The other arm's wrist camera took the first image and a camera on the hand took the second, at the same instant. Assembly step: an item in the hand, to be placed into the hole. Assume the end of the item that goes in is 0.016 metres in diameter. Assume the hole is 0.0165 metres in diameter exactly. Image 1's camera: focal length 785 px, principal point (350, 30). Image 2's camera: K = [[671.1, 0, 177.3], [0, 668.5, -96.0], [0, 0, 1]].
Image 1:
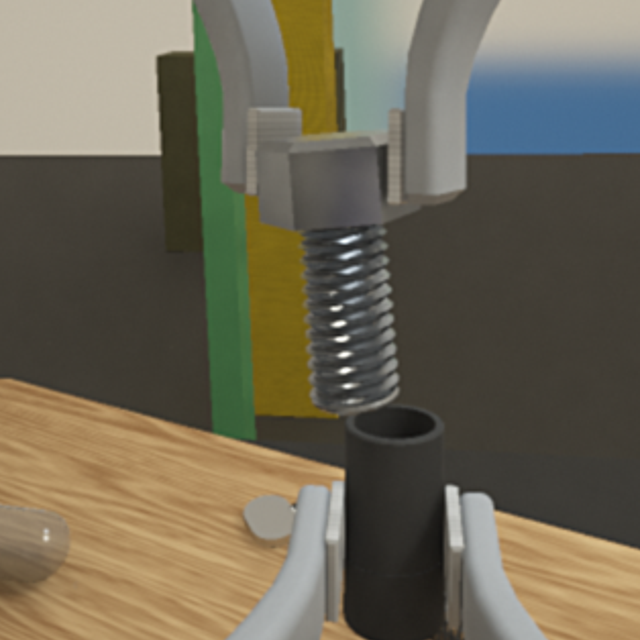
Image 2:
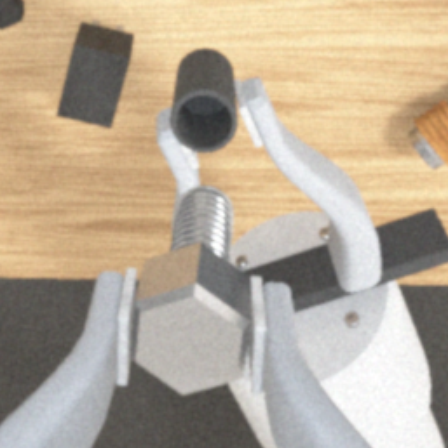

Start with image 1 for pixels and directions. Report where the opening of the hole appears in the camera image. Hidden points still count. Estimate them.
(394, 422)

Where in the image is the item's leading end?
(355, 397)

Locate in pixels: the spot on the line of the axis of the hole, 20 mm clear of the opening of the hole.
(394, 317)

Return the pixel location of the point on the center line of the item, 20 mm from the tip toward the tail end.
(345, 281)

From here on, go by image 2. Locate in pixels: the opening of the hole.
(203, 122)

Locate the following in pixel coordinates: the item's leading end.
(206, 209)

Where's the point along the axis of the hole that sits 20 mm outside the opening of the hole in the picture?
(203, 157)

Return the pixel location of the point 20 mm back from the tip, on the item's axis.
(199, 260)

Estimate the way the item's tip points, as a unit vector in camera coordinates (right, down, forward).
[0.12, -0.20, 0.97]

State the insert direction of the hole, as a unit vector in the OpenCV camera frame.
[0.05, -0.14, 0.99]

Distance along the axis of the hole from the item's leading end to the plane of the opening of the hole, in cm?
1.10 cm

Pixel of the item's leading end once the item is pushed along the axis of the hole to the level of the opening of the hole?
(206, 187)

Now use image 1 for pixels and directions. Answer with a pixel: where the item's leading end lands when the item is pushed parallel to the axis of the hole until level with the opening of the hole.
(354, 463)

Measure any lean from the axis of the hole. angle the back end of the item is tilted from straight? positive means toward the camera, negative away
+2°

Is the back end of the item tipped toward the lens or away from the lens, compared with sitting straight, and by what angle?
Toward the lens, 2°

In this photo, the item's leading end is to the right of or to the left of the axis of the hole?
left

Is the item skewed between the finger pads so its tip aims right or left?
right

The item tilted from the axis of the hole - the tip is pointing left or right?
right

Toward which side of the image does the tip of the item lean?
Right

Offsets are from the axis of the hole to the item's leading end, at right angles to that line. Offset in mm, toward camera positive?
19.0 mm
